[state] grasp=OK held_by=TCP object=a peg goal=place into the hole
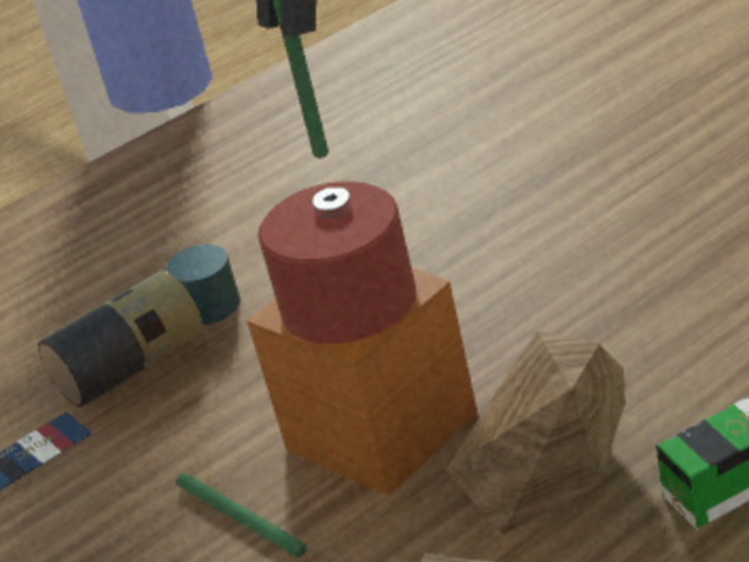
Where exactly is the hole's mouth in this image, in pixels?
(330, 198)
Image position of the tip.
(321, 155)
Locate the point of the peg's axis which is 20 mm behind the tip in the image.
(309, 109)
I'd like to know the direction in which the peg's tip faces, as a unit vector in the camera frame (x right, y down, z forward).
[0.11, 0.80, 0.59]
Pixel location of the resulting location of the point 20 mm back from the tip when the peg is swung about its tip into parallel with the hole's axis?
(309, 109)
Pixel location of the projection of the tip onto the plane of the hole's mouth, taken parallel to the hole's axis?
(331, 196)
